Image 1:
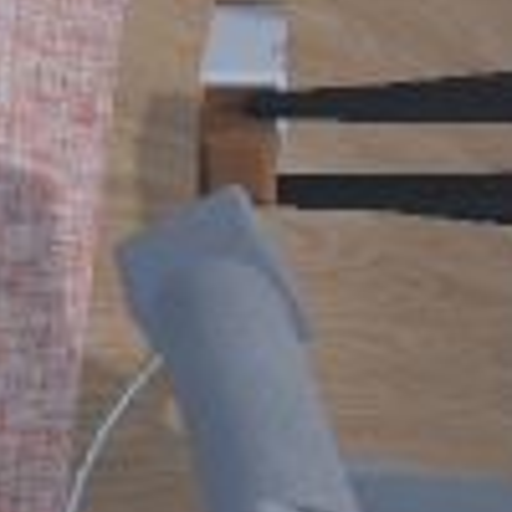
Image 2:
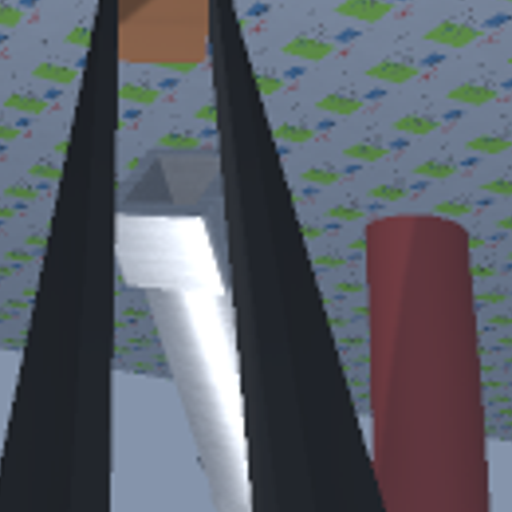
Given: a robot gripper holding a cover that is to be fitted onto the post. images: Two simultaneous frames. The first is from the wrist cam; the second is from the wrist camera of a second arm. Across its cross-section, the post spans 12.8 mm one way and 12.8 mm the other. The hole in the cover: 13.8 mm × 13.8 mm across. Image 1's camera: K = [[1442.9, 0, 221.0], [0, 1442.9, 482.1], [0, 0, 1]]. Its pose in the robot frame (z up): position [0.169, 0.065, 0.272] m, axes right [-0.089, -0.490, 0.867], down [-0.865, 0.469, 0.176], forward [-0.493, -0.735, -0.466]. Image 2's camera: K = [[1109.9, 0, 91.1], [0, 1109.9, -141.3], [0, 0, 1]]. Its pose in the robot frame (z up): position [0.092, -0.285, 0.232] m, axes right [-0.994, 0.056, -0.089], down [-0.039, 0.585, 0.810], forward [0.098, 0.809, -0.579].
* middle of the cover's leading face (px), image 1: (204, 260)
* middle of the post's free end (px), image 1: (235, 174)
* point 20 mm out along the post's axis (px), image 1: (231, 216)
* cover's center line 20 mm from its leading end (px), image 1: (231, 351)
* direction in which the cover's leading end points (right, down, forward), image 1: [-0.20, -0.72, 0.67]
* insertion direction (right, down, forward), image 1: [0.04, -0.50, 0.87]
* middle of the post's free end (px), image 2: (161, 45)
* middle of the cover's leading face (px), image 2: (175, 179)
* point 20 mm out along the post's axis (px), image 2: (159, 146)
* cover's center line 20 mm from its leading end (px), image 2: (208, 280)
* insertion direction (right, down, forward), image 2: [-0.01, -0.89, -0.46]
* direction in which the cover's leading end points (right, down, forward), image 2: [-0.29, -0.93, -0.21]
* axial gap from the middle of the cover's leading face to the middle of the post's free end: 3.02 cm
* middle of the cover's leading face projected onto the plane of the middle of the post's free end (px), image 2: (180, 31)
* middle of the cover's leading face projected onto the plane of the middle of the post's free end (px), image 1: (214, 192)
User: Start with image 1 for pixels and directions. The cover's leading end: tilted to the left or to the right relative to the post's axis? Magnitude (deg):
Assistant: left, 16°
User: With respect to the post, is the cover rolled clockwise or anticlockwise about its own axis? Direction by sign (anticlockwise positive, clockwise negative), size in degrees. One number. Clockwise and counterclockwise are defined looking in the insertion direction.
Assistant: 26
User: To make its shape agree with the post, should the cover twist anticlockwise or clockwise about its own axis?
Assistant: clockwise
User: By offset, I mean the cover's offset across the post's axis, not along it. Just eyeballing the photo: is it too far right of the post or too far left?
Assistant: It's too far left.
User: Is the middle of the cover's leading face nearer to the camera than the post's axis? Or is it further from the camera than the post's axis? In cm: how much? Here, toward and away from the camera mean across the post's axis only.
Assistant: further, 0.36 cm
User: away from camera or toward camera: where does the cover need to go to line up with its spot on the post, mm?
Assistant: toward camera, 3.6 mm
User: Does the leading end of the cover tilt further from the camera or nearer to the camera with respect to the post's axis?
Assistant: nearer
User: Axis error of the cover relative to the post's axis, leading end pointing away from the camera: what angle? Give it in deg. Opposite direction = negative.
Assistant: -16
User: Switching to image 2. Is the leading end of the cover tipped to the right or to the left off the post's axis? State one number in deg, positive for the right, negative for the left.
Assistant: -18
